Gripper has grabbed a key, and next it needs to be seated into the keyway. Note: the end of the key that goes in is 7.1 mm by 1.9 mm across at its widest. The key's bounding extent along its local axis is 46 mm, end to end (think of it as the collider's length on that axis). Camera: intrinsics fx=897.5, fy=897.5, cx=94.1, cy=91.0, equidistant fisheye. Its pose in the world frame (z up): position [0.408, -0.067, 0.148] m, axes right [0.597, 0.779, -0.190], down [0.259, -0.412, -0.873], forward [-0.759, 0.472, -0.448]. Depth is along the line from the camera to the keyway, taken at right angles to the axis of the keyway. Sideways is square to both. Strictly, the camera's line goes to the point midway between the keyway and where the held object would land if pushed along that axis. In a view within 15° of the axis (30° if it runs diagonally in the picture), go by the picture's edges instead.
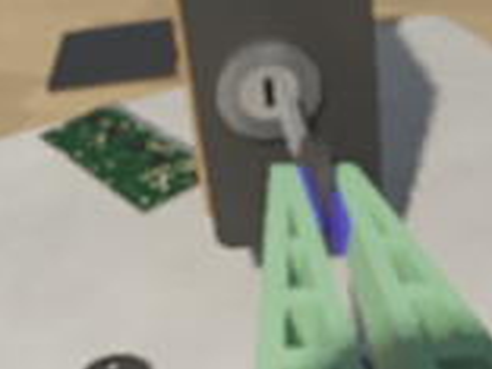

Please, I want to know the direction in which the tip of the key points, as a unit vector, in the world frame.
[-0.78, 0.62, 0.00]
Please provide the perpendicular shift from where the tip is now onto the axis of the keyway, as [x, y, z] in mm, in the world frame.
[-1.2, -1.5, -2.2]
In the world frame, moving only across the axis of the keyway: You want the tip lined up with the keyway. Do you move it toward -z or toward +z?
-z
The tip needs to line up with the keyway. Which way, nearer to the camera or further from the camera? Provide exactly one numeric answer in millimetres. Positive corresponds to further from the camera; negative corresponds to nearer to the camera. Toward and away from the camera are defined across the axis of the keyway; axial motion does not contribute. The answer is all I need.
1.8
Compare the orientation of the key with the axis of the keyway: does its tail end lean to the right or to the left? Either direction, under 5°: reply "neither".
neither
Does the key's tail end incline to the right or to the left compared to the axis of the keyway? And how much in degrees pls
0°
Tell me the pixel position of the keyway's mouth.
(269, 92)
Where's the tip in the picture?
(280, 91)
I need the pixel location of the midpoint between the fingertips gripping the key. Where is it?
(311, 181)
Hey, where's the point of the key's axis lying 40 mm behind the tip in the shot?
(316, 197)
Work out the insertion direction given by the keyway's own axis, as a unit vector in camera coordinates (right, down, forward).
[0.02, -0.46, 0.89]
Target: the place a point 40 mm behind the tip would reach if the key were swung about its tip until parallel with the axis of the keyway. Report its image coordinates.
(316, 198)
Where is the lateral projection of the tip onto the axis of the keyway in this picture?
(272, 102)
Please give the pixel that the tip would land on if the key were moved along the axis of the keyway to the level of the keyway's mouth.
(276, 82)
